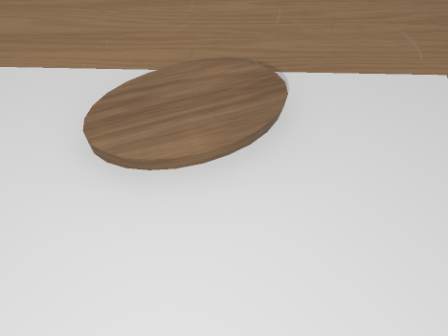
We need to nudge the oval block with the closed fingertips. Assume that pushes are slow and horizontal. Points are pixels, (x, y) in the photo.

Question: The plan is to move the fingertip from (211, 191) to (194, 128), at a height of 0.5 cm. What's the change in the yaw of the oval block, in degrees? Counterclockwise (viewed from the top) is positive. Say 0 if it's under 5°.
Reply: 0
